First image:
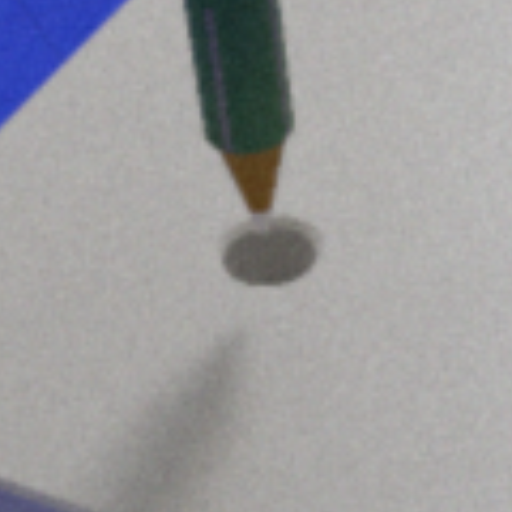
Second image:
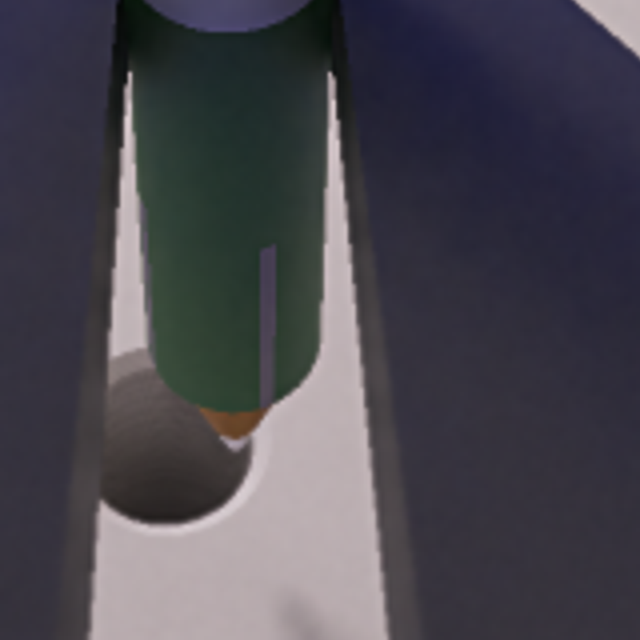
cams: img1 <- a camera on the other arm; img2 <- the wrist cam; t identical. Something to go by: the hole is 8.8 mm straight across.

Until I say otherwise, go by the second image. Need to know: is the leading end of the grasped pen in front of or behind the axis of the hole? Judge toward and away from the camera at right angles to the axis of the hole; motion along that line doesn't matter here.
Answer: in front
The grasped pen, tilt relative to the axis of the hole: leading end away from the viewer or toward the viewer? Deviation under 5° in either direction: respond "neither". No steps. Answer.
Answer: neither
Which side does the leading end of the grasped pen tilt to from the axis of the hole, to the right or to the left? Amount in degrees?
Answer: 1° right
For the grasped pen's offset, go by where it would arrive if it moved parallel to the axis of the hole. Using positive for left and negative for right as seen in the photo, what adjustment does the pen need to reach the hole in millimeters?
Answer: +3 mm
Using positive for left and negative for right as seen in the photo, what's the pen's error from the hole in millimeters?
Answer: -3 mm
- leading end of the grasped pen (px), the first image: (263, 230)
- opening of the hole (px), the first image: (268, 249)
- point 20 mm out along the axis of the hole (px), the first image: (249, 71)
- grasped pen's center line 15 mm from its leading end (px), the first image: (244, 91)
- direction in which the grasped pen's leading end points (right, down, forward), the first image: [0.15, 0.82, 0.56]
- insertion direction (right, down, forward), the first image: [0.13, 0.81, 0.57]
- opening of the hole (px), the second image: (165, 438)
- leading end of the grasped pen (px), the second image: (235, 442)
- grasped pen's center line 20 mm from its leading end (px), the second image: (232, 238)
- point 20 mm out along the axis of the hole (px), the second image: (164, 239)
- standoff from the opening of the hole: 6 mm
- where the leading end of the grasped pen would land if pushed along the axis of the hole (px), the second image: (233, 496)
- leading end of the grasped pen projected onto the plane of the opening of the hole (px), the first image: (269, 282)
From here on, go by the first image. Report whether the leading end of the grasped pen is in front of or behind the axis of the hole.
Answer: in front
